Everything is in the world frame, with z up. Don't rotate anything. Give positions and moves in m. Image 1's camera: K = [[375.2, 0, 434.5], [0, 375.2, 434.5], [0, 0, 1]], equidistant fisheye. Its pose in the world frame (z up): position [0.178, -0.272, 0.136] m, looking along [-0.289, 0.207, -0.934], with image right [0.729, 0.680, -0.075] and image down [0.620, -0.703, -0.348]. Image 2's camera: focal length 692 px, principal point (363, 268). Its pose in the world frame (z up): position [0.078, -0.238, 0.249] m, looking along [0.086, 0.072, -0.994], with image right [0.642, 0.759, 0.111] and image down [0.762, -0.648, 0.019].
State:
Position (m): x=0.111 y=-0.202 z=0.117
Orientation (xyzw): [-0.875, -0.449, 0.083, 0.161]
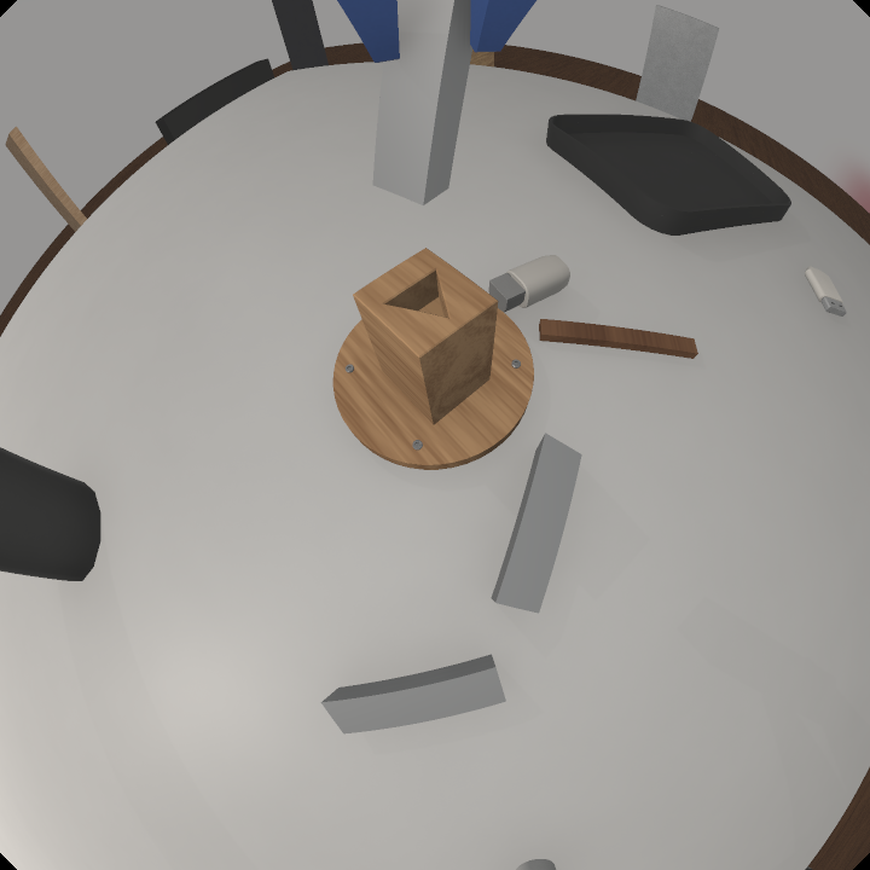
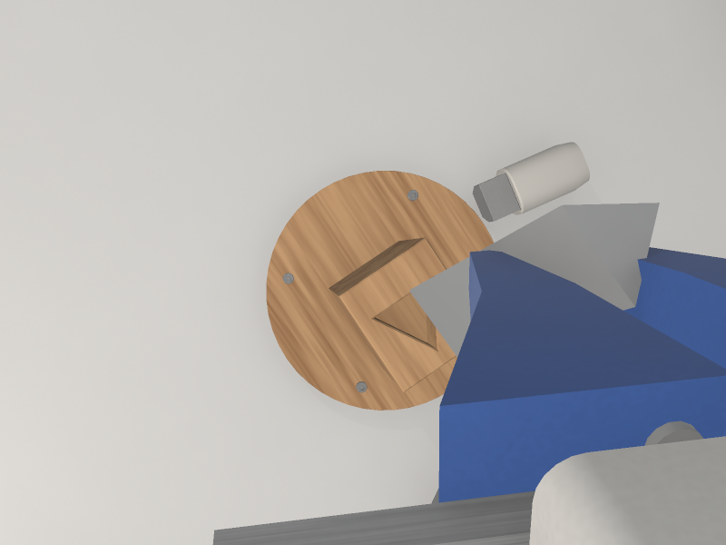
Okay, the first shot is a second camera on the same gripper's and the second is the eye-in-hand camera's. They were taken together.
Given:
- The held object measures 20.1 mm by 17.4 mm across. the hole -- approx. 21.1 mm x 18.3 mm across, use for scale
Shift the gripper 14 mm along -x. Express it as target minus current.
x=-0.014 y=0.000 z=0.000
